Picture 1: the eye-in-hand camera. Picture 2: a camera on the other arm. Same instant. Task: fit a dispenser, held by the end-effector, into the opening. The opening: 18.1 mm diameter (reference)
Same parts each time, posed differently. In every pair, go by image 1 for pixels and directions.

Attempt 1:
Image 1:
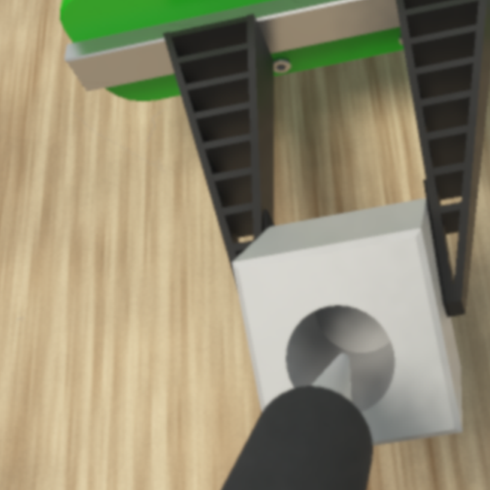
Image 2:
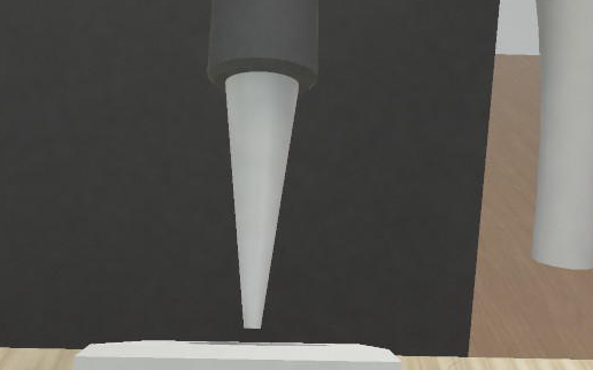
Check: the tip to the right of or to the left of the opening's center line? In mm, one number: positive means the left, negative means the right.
-0.5

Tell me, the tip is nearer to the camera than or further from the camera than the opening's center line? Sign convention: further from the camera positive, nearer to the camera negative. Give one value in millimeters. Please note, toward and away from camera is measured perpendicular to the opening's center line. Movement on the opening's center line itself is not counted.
-0.9

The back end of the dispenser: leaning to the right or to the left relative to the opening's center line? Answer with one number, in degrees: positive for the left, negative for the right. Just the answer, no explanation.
0
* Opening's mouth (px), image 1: (339, 360)

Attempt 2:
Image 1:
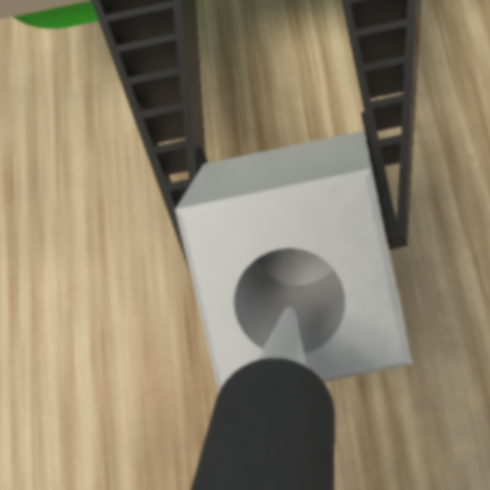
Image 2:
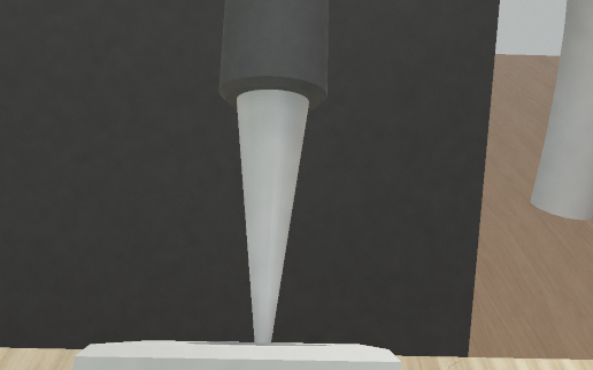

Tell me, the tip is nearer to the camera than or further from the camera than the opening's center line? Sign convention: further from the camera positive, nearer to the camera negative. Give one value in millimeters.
1.8

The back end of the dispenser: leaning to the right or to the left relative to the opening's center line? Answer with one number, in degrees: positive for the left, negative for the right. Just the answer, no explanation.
0
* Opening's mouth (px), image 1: (289, 302)
